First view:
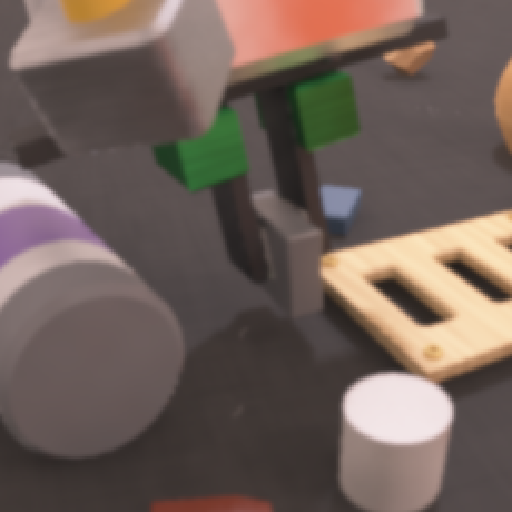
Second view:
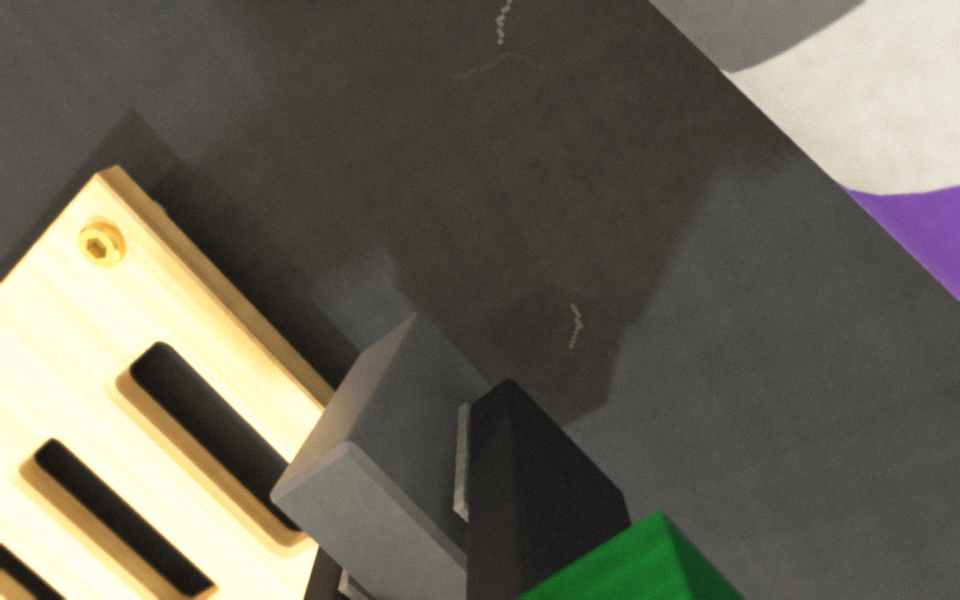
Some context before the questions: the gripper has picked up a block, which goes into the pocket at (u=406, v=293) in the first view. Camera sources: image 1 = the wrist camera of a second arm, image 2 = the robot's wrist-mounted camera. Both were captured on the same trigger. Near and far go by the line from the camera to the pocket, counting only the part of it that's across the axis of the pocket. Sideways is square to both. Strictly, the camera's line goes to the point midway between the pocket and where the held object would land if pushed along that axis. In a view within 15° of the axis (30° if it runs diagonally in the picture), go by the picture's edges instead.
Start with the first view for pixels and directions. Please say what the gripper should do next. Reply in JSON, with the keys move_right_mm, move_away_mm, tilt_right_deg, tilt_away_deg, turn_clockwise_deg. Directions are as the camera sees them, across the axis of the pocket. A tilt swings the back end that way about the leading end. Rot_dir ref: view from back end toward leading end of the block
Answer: {"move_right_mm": 33.7, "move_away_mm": 4.4, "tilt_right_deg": 3, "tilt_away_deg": 1, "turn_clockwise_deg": 0}
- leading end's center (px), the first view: x=282, y=290
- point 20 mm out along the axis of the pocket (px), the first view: x=413, y=228
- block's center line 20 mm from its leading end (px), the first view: x=279, y=223
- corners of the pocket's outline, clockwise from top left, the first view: x=359, y=273, x=393, y=264, x=458, y=315, x=422, y=326
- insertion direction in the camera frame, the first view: [-0.04, 0.90, 0.43]
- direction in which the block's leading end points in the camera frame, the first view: [0.01, 0.90, 0.44]
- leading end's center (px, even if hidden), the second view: x=480, y=428
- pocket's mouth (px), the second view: x=223, y=455
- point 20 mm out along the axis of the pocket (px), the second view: x=117, y=579
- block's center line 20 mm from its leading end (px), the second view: x=442, y=568
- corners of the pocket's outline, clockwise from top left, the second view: x=103, y=386, x=155, y=338, x=340, y=522, x=282, y=557
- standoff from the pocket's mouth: 1.6 mm
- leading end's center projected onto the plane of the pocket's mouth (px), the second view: x=483, y=420
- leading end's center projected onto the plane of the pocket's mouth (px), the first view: x=282, y=295
